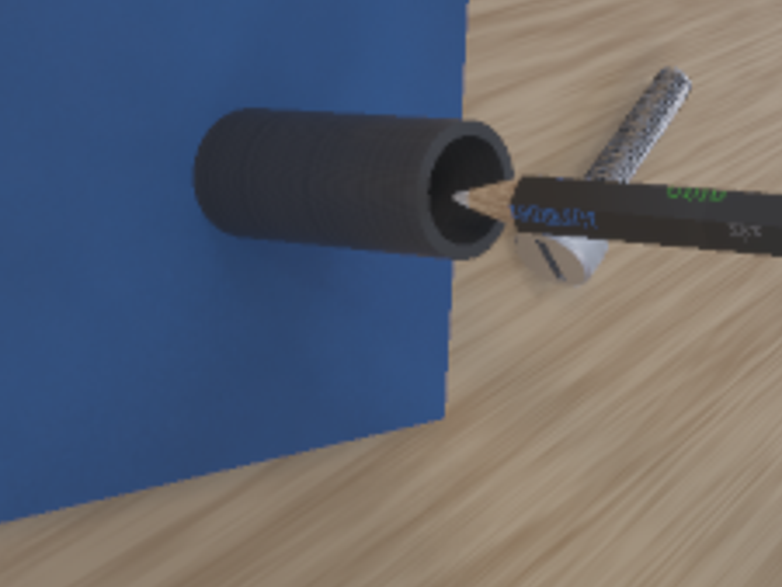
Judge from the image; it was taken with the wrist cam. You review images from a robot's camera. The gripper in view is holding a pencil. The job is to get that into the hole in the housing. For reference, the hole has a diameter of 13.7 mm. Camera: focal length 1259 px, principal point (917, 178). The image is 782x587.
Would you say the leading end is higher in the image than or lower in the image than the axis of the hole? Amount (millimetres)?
Lower, 1 mm
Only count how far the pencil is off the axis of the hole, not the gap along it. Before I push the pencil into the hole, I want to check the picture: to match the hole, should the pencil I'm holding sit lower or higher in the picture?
higher
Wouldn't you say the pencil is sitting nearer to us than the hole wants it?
Yes
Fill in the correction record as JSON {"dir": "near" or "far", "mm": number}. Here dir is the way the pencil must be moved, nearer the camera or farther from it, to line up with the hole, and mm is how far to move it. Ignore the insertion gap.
{"dir": "far", "mm": 2}
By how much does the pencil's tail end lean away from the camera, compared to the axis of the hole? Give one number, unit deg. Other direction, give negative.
0
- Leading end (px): (454, 197)
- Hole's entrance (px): (468, 190)
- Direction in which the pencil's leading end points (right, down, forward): [-0.93, -0.06, 0.36]
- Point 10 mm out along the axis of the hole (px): (534, 195)
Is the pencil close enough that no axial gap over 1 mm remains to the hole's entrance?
Yes
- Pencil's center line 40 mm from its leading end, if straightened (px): (744, 221)
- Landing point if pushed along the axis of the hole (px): (453, 197)
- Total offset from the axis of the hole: 3 mm
